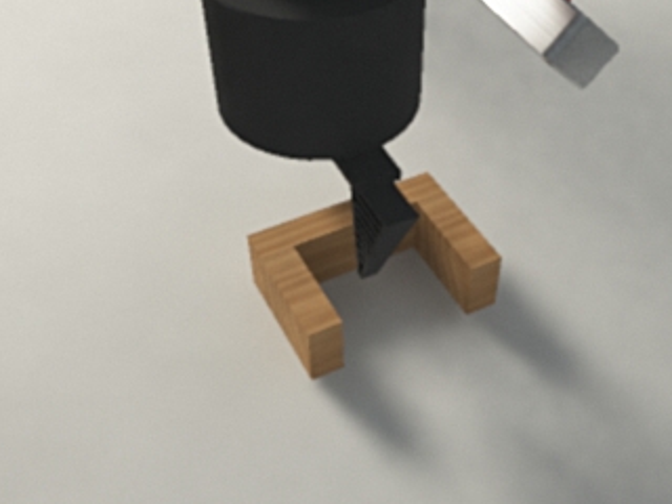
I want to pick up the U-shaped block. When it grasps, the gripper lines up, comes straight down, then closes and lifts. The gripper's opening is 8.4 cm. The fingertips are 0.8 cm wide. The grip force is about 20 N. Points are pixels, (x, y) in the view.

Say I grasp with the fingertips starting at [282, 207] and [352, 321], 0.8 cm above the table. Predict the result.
It's held firmly, and lifts cleanly.
